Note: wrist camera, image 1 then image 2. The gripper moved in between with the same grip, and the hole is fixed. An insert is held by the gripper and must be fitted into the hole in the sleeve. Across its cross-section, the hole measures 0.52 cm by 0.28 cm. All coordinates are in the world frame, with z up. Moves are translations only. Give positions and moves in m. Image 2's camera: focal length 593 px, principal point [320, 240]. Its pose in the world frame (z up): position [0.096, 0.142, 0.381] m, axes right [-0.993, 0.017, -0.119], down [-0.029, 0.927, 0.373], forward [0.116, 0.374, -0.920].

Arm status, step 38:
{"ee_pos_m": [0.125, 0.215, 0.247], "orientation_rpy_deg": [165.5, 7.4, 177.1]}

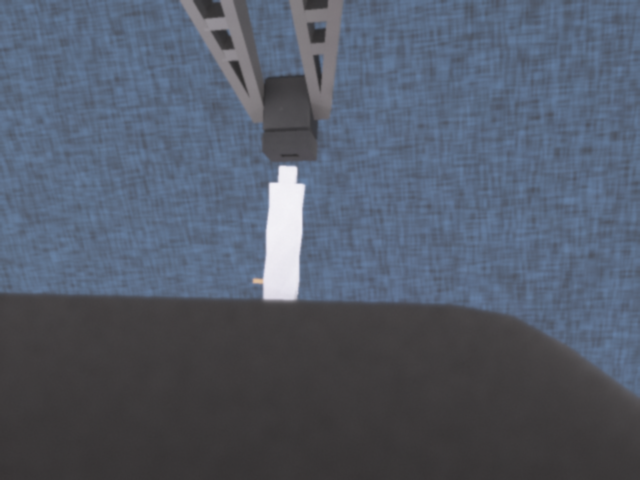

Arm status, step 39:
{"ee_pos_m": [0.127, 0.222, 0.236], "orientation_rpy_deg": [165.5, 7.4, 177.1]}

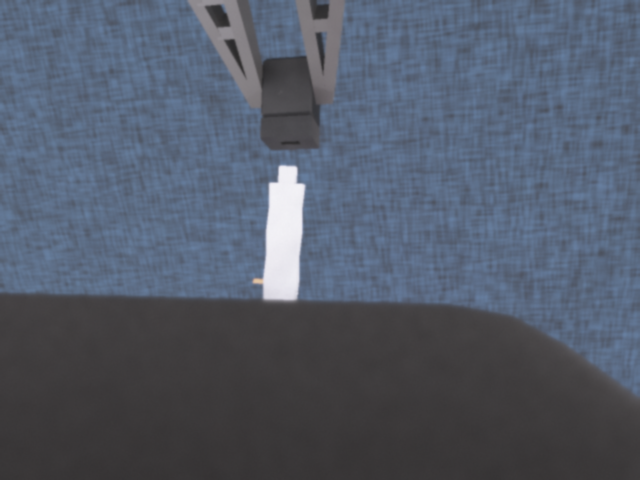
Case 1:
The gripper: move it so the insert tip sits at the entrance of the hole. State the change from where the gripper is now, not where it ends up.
[0.001, -0.005, -0.008]
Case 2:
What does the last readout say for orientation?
[165.5, 7.4, 177.1]
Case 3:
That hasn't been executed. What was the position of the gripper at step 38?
[0.125, 0.215, 0.247]
